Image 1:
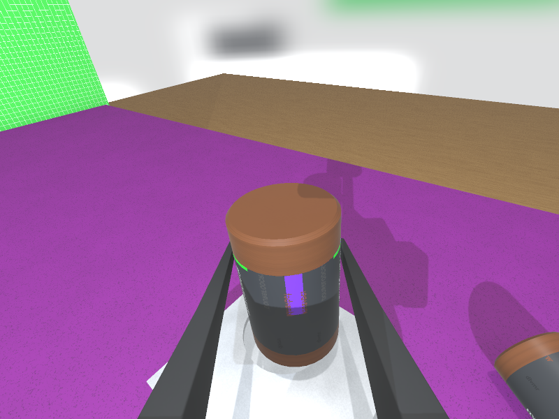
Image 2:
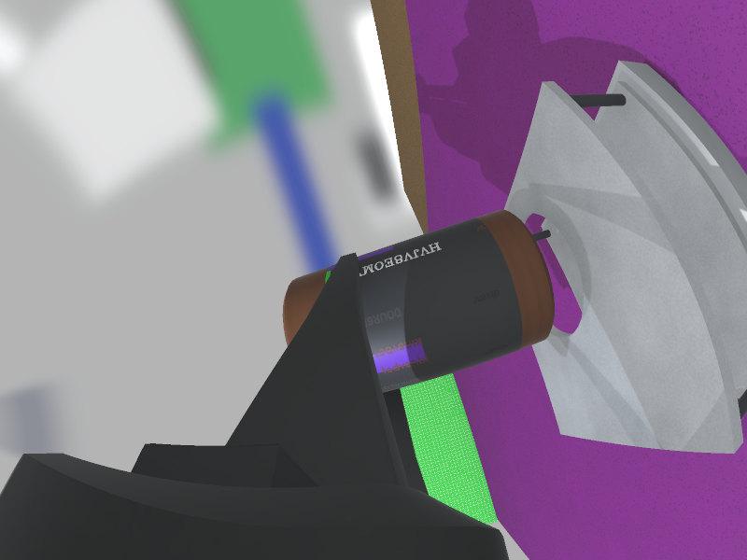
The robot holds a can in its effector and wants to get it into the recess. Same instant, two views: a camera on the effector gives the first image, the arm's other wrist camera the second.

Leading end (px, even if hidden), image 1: [295, 326]
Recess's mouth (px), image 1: [283, 330]
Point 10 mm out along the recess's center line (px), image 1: [283, 322]
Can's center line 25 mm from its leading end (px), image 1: [292, 301]
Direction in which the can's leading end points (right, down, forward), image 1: [0.10, 0.84, 0.53]
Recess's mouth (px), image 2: [543, 276]
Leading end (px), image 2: [524, 274]
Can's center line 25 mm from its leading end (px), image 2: [469, 293]
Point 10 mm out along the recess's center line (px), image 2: [525, 283]
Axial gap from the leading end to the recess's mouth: 13.6 mm
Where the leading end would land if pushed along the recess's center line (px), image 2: [549, 265]
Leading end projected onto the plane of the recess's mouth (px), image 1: [295, 336]
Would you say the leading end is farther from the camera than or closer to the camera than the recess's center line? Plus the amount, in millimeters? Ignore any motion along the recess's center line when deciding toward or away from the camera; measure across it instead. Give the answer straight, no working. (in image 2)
8.6 mm closer
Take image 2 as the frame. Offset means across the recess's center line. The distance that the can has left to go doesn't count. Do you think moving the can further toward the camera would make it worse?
Yes
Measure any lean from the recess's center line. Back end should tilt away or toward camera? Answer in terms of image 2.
toward
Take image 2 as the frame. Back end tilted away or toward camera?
away
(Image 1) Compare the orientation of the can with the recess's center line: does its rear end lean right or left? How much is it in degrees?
4 deg left
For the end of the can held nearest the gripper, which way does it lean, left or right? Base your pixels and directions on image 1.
left
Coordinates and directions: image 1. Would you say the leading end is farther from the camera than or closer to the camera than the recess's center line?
Closer
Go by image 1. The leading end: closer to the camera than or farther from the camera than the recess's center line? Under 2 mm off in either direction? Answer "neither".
Closer
